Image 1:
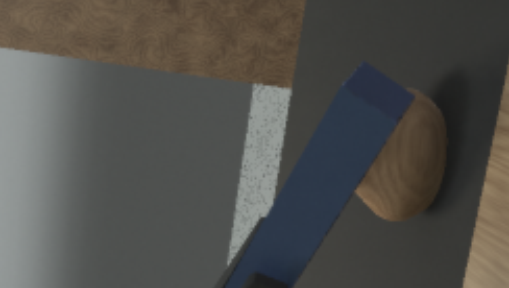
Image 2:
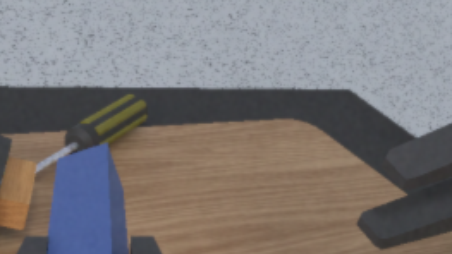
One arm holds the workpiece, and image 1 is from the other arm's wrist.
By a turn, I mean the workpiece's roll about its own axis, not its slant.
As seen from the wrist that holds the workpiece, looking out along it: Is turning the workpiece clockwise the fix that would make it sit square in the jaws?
Yes
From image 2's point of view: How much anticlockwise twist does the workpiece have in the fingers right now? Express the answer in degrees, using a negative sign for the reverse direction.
19
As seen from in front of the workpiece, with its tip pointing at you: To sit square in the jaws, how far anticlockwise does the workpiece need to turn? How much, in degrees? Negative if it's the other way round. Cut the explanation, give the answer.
19
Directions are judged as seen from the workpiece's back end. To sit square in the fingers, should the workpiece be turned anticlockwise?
No
